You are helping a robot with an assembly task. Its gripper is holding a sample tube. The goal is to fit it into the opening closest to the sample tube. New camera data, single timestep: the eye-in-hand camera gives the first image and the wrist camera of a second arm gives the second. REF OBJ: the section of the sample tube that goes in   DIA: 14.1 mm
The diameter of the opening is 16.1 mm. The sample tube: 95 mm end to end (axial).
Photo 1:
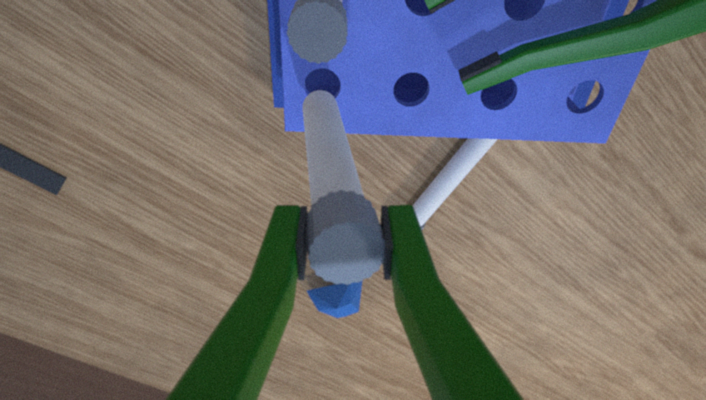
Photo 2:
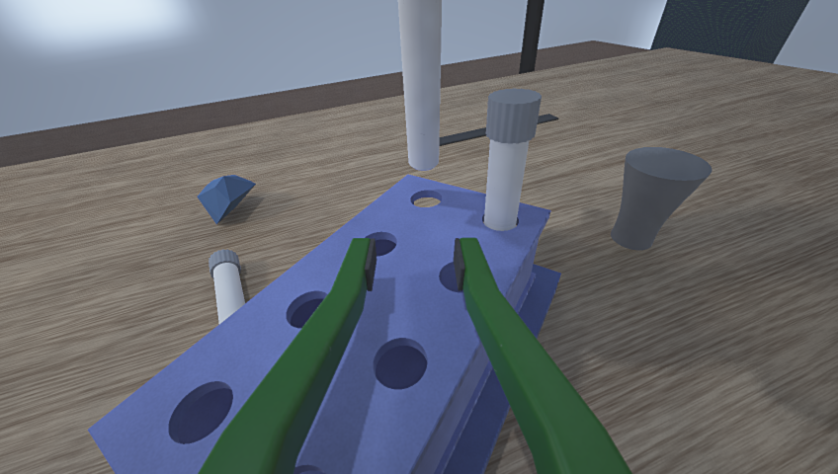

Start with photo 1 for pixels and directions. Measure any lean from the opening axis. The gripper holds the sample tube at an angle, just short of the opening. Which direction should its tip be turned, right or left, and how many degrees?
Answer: Right, 6 degrees
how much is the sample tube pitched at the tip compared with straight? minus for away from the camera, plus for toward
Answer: -7°
